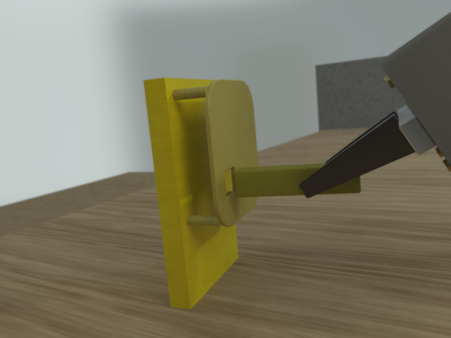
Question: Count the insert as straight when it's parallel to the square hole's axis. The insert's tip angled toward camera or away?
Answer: toward
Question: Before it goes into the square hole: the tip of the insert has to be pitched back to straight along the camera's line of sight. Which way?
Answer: Away from the lens
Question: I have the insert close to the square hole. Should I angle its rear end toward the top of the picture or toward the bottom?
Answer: Bottom
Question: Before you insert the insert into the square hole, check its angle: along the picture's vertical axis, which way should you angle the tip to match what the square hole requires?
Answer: Up
